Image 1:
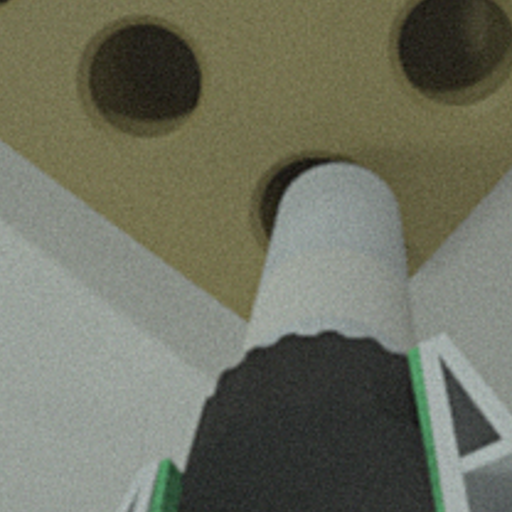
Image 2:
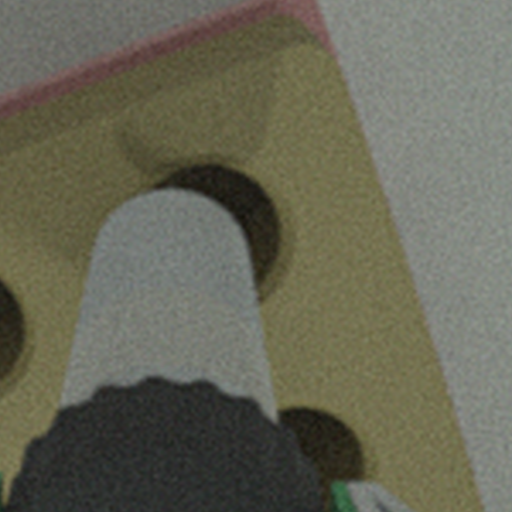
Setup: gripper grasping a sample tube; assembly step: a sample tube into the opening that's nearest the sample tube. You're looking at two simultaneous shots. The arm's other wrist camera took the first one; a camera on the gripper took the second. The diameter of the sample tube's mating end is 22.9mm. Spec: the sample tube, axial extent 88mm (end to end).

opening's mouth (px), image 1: [316, 215]
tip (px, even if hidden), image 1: [339, 220]
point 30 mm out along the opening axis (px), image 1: [309, 273]
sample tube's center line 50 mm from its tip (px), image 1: [331, 342]
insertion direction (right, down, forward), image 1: [0.06, -0.38, 0.92]
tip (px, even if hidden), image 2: [170, 263]
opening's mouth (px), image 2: [207, 239]
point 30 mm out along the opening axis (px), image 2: [211, 304]
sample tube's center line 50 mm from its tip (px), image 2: [167, 406]
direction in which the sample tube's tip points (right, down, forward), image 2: [0.05, -0.34, 0.94]
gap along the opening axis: 11.5 mm
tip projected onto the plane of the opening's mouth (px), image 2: [171, 241]
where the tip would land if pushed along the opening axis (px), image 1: [339, 201]
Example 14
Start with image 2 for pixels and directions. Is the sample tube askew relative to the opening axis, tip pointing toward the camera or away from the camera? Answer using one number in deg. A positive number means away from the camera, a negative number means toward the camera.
0
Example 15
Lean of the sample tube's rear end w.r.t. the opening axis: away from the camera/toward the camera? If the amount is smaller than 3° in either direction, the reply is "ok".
ok
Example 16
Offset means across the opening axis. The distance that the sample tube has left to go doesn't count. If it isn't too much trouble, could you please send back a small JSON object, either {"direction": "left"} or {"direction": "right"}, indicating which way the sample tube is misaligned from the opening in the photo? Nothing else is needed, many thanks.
{"direction": "left"}
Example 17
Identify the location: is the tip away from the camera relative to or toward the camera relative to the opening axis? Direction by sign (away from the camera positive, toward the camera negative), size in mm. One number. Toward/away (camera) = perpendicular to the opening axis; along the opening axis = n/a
+0.2
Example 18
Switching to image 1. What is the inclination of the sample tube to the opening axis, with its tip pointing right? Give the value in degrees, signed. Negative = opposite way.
0
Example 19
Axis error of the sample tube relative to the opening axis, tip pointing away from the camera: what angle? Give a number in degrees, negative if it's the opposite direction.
0
